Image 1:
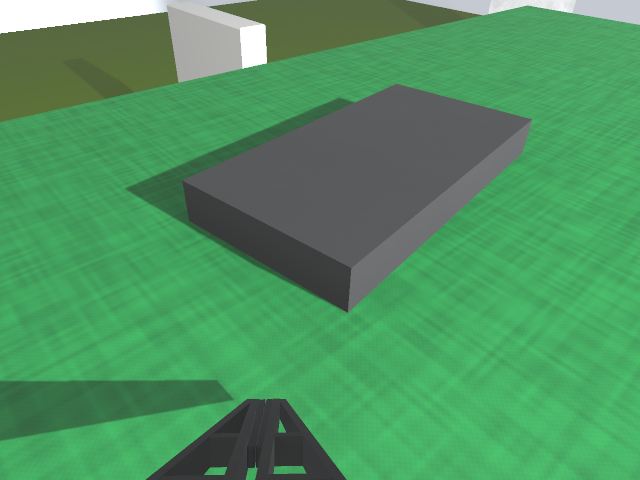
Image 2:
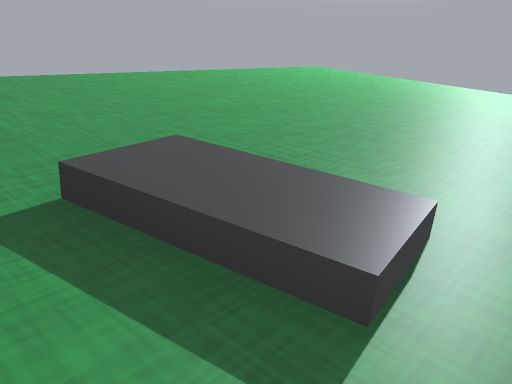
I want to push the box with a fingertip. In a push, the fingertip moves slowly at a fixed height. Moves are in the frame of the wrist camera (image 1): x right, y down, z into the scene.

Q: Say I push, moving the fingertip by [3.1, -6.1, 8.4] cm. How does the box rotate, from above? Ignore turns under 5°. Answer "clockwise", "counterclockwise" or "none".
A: none

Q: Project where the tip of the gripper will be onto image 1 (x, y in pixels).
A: [355, 206]

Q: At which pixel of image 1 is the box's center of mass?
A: [379, 164]

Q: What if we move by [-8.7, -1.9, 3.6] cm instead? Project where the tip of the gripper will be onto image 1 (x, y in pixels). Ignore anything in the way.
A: [29, 317]

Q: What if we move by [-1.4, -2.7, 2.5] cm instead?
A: [233, 299]

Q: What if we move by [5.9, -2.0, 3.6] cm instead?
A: [446, 315]
